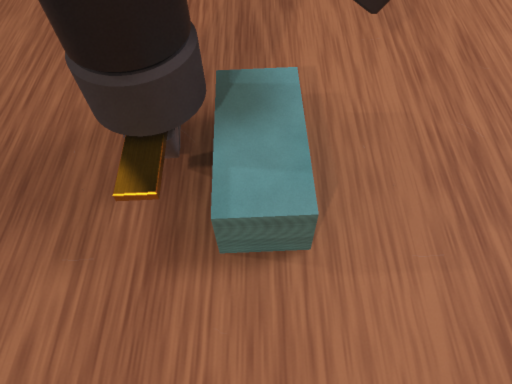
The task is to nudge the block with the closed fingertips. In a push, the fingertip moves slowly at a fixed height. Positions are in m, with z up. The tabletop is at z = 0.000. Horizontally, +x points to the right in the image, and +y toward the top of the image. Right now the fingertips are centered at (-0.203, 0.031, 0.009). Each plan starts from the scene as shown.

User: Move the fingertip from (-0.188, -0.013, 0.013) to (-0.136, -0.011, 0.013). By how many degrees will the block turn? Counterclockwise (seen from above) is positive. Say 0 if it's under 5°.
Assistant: 32

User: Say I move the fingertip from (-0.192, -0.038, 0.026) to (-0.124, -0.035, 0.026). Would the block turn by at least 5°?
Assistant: Yes

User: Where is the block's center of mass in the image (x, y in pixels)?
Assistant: (260, 154)
